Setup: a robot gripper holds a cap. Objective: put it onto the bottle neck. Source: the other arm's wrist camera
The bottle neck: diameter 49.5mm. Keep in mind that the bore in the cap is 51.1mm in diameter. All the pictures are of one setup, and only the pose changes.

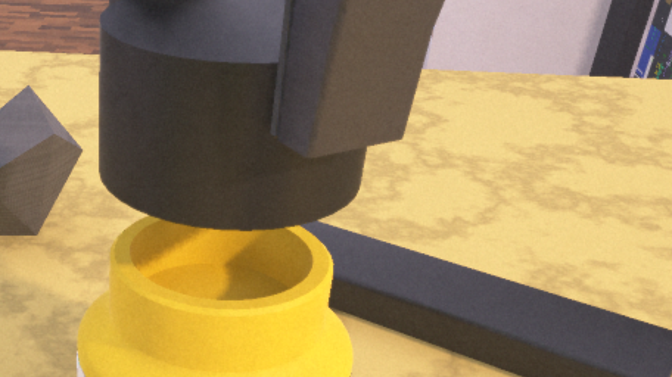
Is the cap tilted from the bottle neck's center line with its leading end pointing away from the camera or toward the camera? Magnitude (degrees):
0 deg

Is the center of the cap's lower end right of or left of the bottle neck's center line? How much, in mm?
0 mm

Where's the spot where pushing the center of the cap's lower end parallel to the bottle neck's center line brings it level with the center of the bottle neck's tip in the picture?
(220, 252)

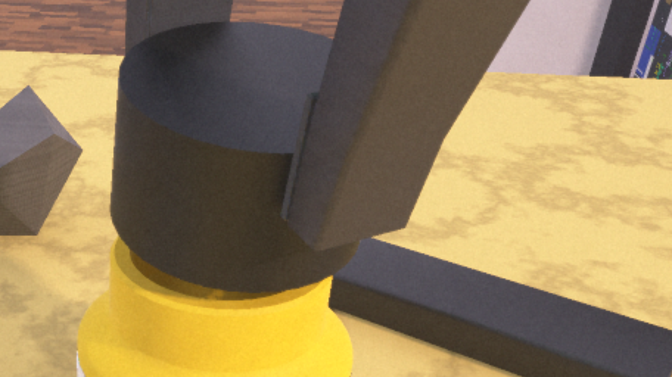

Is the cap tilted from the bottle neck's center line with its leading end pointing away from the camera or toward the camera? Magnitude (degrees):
away, 8 deg

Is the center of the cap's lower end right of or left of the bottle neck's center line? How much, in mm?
right, 2 mm

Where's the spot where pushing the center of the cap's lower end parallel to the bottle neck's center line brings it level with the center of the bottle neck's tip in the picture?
(230, 250)

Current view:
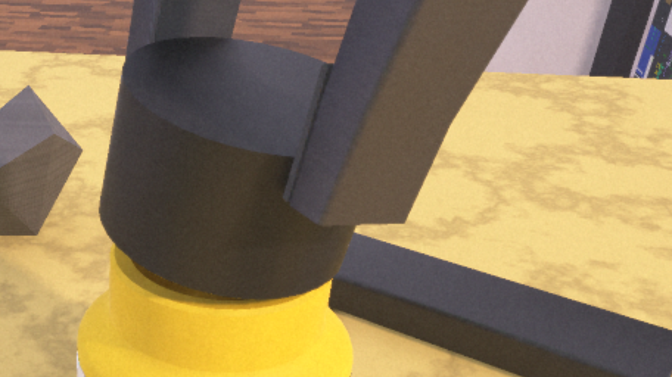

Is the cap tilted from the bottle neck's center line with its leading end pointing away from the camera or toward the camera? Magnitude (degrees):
away, 3 deg

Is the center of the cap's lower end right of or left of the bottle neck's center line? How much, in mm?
0 mm

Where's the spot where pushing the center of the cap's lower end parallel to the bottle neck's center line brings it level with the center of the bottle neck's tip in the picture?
(218, 250)

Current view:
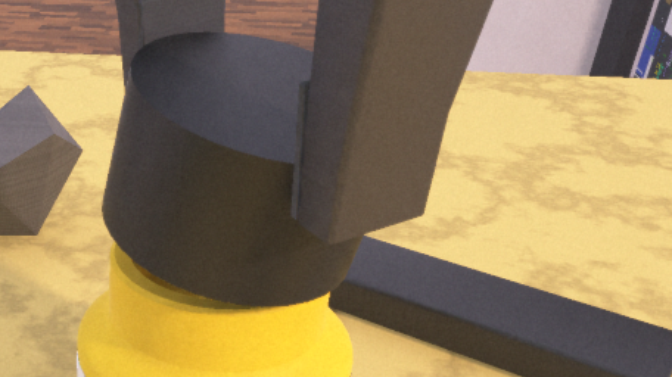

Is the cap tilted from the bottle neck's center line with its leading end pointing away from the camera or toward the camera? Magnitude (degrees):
away, 5 deg

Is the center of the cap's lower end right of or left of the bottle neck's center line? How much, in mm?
right, 1 mm

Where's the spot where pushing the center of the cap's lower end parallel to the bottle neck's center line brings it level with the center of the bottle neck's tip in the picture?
(222, 259)

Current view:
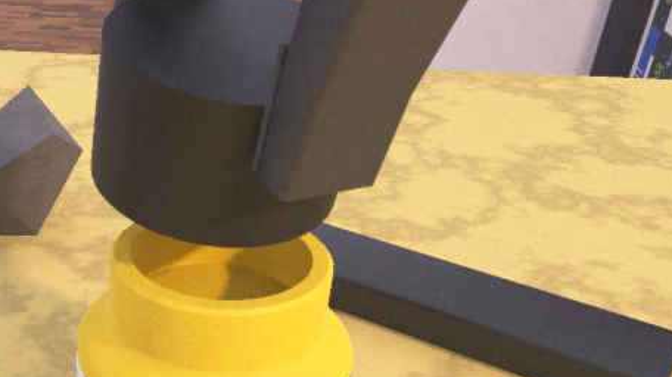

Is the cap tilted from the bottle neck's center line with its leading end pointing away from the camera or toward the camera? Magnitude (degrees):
away, 7 deg

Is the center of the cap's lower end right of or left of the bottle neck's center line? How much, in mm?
left, 3 mm

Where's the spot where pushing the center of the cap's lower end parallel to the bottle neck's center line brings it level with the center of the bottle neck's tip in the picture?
(207, 233)

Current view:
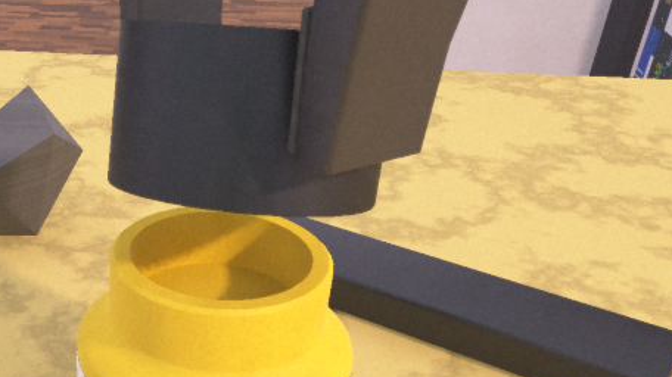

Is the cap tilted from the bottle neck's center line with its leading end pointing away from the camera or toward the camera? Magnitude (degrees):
toward, 16 deg

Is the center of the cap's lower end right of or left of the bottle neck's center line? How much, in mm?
right, 3 mm

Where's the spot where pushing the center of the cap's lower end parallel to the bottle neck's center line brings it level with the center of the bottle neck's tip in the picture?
(230, 266)

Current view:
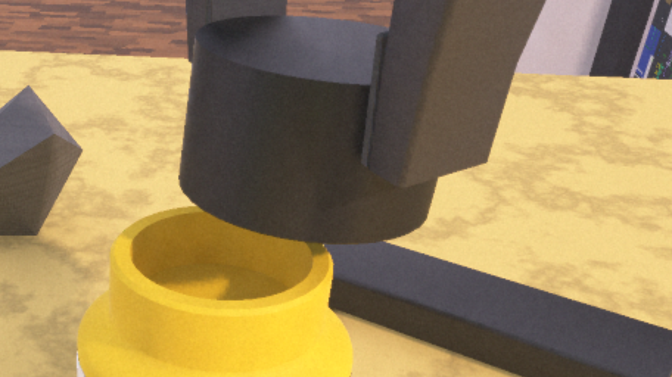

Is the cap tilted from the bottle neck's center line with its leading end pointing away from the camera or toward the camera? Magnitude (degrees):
toward, 3 deg

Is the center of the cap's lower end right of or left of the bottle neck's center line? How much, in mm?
right, 16 mm

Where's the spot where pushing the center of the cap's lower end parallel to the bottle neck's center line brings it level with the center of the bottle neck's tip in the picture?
(294, 237)
